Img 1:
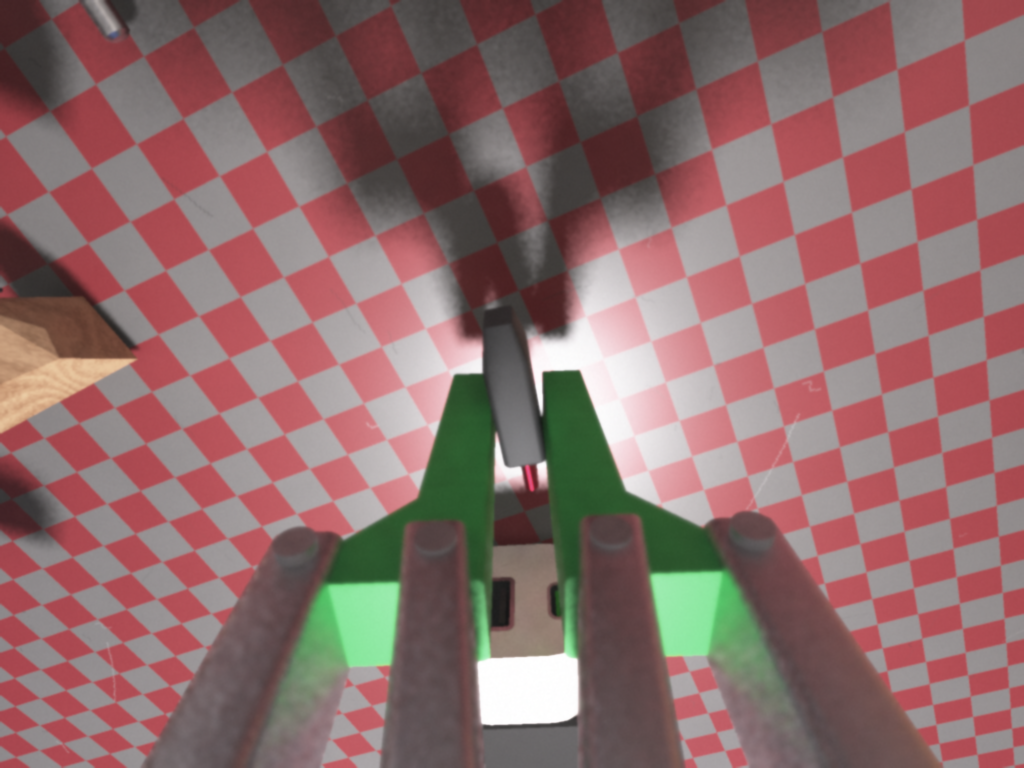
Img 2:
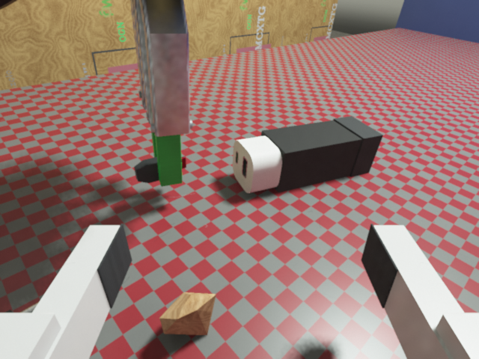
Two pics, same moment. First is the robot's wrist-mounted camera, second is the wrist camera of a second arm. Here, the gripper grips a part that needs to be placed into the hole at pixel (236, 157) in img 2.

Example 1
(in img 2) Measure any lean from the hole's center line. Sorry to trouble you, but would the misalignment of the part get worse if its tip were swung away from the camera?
Yes

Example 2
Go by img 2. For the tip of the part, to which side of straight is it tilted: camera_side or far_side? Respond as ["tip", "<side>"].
["tip", "far_side"]

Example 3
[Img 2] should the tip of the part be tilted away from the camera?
no

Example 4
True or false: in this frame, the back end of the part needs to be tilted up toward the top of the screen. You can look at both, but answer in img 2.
True

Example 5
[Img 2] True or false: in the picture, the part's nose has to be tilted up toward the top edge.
False

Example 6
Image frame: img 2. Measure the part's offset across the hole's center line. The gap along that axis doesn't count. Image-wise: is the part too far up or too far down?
Too far up

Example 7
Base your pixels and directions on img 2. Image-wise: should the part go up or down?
Down

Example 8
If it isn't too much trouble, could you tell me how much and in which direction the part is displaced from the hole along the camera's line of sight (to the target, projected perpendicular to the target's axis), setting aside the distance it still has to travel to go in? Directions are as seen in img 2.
5.7 mm toward the camera

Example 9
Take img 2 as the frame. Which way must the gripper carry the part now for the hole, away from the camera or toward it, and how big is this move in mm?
Away from the camera, 5.7 mm.
